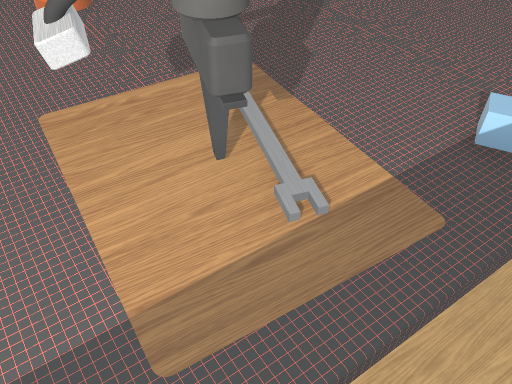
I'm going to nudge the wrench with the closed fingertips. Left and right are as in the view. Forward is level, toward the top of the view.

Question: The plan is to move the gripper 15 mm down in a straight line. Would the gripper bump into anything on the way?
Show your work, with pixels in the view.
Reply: Path of the gripper's tip: (219, 156) to (220, 168)
Height above the table: 4 mm to -11 mm
After 4 mm, a finger hits the table at (216, 160).
Answer: Yes
